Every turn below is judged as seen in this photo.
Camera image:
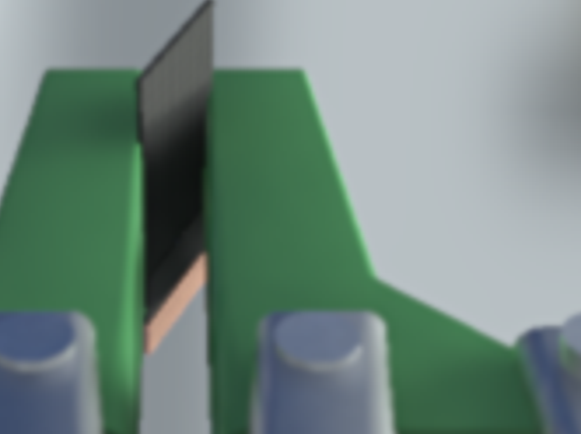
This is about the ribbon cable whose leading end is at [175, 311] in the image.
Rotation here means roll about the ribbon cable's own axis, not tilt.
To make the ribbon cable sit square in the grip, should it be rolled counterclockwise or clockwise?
Counterclockwise
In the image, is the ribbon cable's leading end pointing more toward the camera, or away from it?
Away
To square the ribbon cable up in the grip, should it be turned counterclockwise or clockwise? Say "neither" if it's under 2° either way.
Counterclockwise
